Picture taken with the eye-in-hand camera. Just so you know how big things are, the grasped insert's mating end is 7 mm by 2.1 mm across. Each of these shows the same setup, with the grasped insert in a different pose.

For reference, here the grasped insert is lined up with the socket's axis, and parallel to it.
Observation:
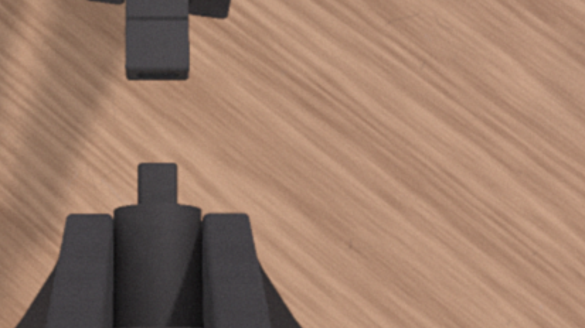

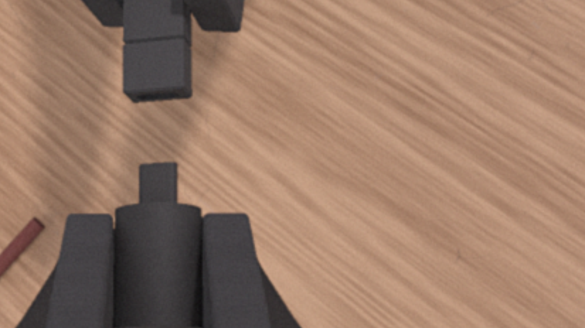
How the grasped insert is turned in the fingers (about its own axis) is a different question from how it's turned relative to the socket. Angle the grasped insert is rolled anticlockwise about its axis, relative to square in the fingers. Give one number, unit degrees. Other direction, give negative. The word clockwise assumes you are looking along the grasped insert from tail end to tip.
15

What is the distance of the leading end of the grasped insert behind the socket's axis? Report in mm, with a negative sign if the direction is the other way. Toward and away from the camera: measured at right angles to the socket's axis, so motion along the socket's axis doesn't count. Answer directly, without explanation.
0

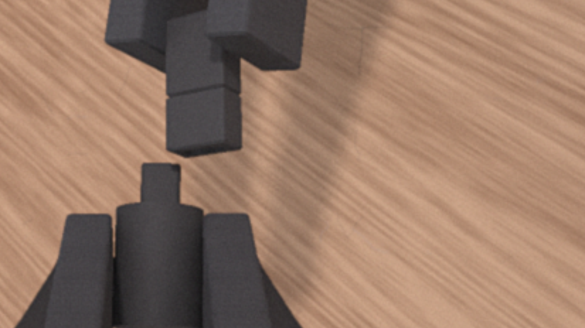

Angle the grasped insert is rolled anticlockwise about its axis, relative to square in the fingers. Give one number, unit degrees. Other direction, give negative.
0

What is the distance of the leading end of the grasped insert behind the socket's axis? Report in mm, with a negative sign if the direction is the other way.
8

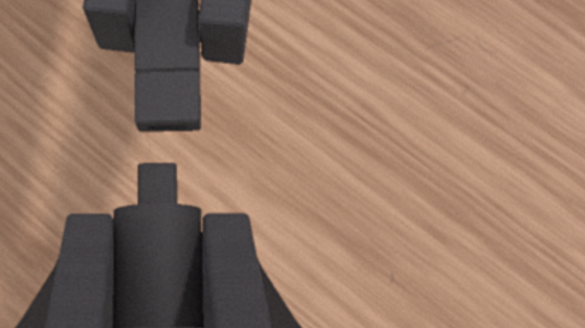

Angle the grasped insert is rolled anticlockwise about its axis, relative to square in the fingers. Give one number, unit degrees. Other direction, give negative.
3

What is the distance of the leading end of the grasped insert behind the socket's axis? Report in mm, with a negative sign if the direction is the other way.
0
